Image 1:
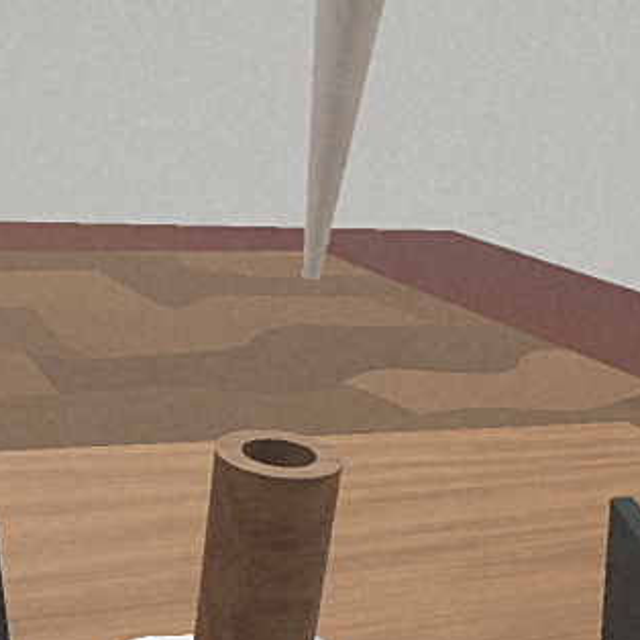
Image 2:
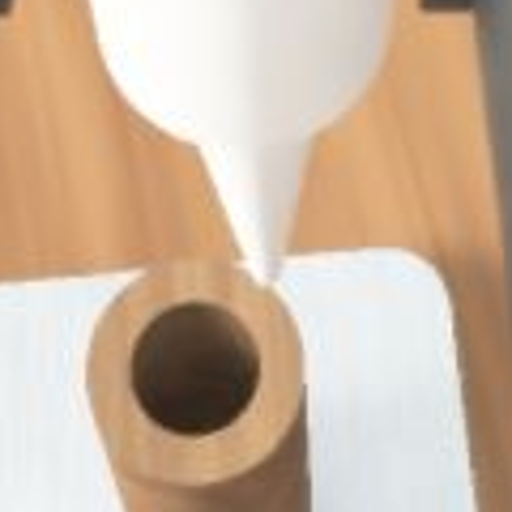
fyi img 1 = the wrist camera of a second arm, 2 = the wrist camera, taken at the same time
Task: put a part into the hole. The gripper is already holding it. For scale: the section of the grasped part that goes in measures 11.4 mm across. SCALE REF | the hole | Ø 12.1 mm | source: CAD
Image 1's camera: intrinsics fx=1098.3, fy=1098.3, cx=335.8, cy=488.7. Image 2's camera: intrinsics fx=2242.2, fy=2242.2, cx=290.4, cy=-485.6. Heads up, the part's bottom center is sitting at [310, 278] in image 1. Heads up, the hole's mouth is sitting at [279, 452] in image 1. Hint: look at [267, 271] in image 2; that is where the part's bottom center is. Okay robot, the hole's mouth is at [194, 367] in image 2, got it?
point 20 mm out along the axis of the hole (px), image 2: [182, 298]
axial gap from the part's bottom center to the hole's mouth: 29 mm
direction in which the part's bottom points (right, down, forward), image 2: [0.02, 0.60, 0.80]
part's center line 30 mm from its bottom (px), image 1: [342, 50]
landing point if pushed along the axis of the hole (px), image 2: [276, 376]
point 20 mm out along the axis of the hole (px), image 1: [296, 329]
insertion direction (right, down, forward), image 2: [0.02, 0.60, 0.80]
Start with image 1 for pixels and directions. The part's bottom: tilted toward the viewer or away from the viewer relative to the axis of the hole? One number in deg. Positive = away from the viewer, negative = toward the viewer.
0
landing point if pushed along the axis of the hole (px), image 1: [284, 471]
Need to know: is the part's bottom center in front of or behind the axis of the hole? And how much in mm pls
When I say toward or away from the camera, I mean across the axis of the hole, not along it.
in front, 7 mm
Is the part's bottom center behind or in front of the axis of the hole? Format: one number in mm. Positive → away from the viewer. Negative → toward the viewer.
-7
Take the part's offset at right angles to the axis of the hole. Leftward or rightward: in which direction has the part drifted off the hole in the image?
Rightward
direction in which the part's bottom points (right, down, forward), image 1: [-0.14, 0.91, 0.38]
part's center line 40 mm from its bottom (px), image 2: [251, 75]
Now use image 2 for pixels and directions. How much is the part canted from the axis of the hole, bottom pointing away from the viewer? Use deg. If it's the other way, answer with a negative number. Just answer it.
0
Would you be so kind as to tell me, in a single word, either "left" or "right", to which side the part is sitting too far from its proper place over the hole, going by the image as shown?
right
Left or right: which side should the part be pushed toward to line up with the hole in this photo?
left
